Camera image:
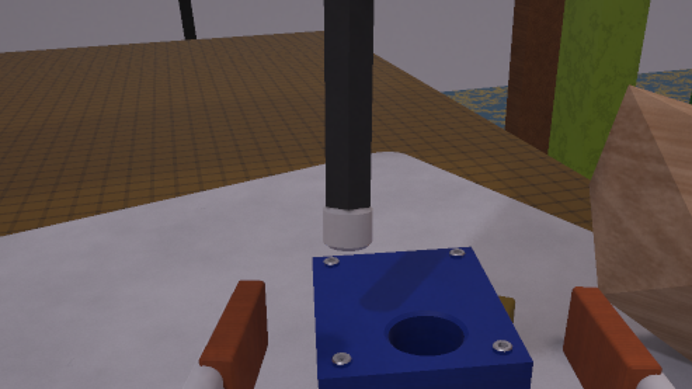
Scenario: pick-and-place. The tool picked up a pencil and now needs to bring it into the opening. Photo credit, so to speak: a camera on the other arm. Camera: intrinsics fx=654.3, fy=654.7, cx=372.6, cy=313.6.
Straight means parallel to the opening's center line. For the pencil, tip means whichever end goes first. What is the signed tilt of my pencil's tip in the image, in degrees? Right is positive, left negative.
-3°
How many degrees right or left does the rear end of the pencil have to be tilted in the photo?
3° left.
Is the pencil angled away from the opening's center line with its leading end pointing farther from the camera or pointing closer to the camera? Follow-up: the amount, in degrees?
8 deg closer
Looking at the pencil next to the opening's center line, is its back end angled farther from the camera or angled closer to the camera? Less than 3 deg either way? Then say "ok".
farther
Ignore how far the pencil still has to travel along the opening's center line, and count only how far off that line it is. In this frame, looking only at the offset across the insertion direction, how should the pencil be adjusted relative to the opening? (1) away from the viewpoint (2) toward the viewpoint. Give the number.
2
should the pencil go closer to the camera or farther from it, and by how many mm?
closer to the camera, 1 mm
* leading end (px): [347, 245]
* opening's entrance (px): [426, 332]
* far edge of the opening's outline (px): [424, 312]
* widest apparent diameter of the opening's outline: 76 px
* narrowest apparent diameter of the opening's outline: 41 px
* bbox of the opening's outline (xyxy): [388, 312, 464, 353]
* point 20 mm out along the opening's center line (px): [427, 255]
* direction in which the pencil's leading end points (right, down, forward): [-0.02, 0.92, 0.40]
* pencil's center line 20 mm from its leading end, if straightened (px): [343, 156]
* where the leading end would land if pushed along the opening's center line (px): [351, 330]
